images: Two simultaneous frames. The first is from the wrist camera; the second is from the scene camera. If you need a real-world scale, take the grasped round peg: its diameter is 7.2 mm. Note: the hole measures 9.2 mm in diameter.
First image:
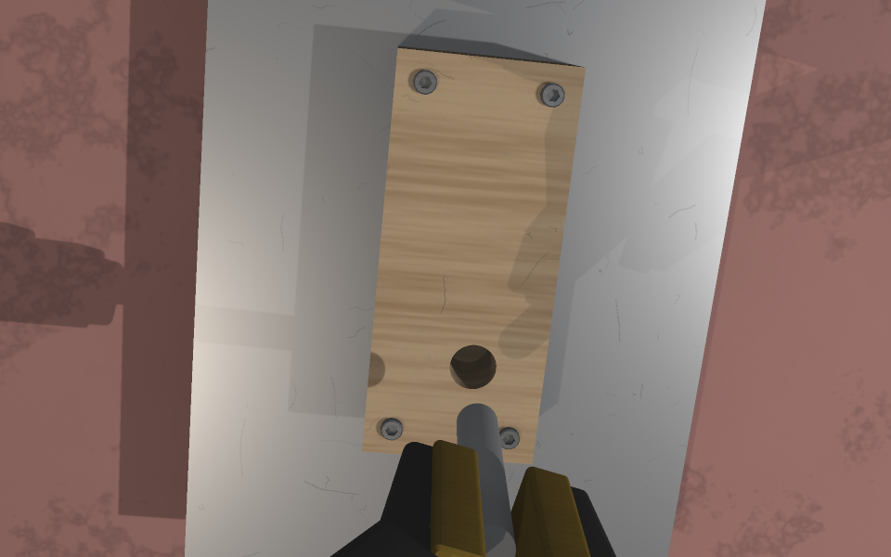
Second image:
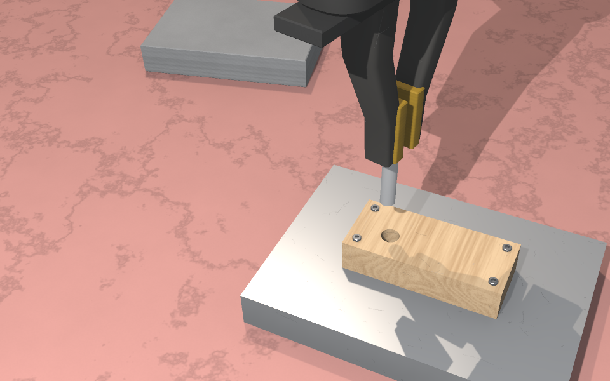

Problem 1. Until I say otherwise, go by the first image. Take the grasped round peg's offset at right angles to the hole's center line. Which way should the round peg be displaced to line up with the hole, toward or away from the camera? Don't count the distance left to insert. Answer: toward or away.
toward
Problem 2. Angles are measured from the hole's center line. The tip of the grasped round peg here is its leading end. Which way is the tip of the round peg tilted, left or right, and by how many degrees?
Right, 2 degrees
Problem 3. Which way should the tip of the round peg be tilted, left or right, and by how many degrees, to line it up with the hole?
Left, 2 degrees
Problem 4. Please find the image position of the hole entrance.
[473, 367]
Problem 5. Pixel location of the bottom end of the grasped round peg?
[477, 422]
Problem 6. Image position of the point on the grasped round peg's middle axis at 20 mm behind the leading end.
[481, 473]
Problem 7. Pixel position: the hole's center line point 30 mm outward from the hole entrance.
[486, 429]
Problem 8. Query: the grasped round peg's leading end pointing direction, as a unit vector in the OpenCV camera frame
[0.00, -0.24, 0.97]
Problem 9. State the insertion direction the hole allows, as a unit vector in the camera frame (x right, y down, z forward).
[-0.04, -0.25, 0.97]
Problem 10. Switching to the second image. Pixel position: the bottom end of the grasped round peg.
[387, 201]
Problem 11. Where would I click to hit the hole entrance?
[390, 235]
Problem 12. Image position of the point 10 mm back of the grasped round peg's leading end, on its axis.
[388, 185]
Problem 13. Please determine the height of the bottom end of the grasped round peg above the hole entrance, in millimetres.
21
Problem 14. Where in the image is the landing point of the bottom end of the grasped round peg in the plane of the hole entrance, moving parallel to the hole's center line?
[385, 233]
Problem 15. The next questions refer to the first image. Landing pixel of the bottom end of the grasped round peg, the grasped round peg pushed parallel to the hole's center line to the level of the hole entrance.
[468, 379]
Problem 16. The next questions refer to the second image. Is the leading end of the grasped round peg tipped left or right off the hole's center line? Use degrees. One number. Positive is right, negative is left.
-1
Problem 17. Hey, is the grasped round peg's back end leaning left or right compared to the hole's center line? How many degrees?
1° right
